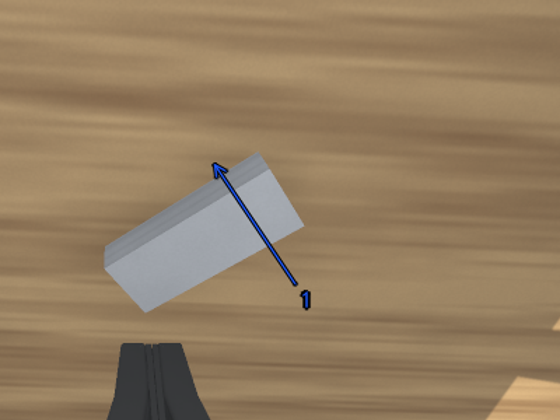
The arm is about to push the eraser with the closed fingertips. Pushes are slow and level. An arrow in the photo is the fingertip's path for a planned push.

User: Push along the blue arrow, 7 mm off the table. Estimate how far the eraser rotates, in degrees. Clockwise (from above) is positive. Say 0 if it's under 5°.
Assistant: -60
